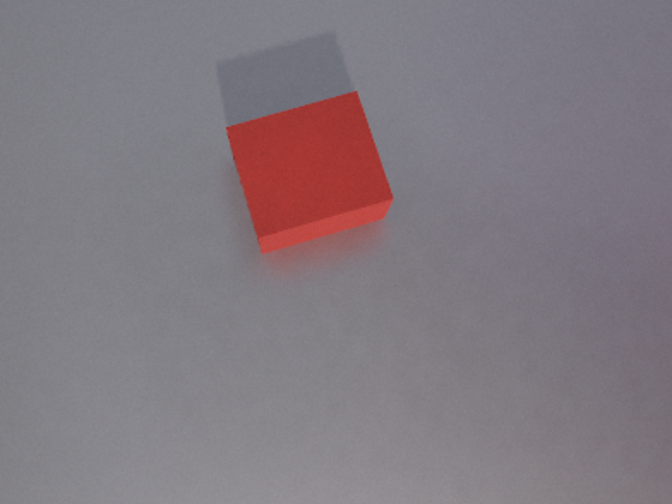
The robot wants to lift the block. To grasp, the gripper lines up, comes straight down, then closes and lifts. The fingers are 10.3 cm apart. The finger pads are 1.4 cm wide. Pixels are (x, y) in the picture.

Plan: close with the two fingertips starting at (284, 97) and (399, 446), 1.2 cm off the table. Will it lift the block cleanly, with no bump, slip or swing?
Yes
